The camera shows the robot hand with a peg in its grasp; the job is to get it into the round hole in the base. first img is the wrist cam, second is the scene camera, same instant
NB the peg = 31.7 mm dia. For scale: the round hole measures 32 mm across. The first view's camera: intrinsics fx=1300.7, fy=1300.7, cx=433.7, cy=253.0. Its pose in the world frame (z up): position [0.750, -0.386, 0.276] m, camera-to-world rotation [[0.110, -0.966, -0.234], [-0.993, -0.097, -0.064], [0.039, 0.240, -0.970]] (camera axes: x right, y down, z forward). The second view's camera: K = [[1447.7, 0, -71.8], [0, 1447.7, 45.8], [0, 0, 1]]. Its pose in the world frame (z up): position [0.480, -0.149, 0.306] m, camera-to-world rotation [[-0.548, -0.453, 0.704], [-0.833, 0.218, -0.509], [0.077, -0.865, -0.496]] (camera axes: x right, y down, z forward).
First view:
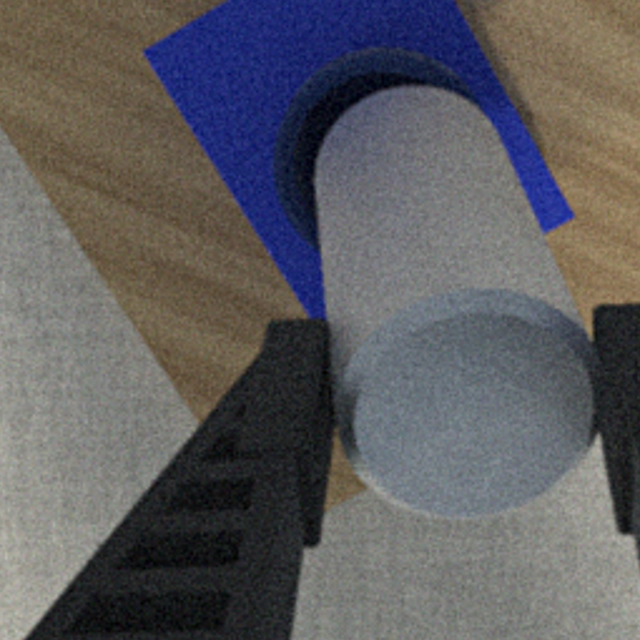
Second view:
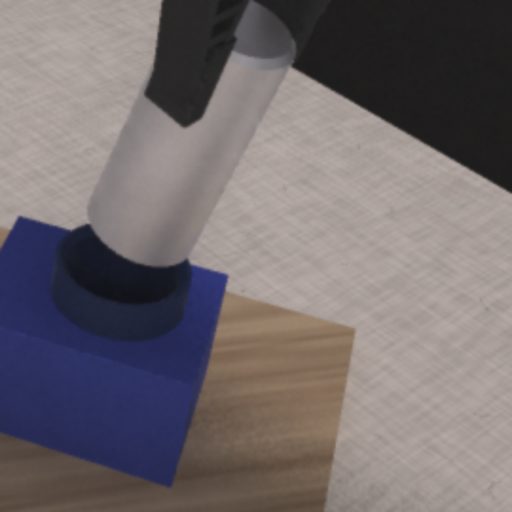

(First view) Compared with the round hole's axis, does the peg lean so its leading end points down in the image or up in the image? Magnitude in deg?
12 degrees up
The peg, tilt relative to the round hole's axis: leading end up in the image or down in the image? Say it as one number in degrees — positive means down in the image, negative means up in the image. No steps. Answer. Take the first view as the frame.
-12
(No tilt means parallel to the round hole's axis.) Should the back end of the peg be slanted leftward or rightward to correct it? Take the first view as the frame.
It should be slanted leftward.
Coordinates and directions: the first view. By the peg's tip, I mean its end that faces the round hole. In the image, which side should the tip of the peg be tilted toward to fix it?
Right
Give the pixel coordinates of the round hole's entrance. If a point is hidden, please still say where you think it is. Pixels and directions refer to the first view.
(385, 166)
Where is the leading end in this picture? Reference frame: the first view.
(410, 173)
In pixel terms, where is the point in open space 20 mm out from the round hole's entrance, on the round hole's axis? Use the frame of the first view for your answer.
(385, 188)
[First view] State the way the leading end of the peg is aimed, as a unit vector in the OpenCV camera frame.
[-0.12, -0.43, 0.89]
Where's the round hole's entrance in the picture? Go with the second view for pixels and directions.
(123, 262)
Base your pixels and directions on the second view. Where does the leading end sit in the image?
(138, 229)
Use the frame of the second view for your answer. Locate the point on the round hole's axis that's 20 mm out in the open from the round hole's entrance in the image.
(134, 205)
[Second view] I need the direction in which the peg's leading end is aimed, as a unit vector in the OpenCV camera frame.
[-0.27, 0.78, 0.57]
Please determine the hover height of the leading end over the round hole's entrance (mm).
9.5
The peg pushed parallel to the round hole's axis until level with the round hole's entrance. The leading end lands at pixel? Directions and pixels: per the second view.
(133, 256)
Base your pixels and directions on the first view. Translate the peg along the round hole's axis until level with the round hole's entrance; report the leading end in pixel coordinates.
(409, 163)
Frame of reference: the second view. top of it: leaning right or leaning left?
right
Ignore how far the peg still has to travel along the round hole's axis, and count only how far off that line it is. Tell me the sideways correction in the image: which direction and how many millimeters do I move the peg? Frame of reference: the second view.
Left, 2.2 mm
